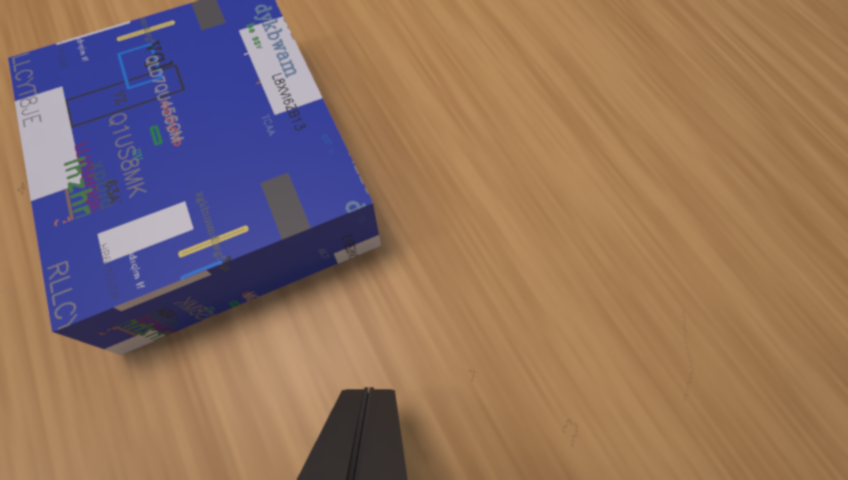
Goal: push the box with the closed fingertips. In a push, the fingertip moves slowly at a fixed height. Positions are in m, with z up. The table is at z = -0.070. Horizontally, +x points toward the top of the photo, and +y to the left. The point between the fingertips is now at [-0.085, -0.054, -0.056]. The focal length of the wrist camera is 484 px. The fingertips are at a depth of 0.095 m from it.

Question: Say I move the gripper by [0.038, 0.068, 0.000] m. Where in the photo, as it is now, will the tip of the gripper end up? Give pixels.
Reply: [79, 223]

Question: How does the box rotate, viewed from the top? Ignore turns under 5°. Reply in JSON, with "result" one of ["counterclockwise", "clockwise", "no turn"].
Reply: {"result": "clockwise"}

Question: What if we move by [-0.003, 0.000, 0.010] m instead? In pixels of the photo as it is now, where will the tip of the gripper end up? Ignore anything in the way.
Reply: [364, 408]

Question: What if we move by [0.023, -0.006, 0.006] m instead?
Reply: [400, 276]
